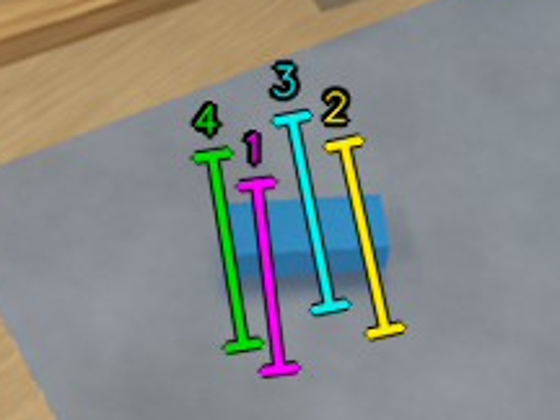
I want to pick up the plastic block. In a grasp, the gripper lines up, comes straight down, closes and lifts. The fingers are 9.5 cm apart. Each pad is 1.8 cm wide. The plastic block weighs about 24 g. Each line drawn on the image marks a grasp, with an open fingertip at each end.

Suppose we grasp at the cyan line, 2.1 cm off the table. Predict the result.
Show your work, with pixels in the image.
Open fingertips: [292, 118] and [329, 307]
Way in: clear.
Between the pads: nothing. They close 0.5 cm short of it.
Answer: The fingers miss it, and close on air.
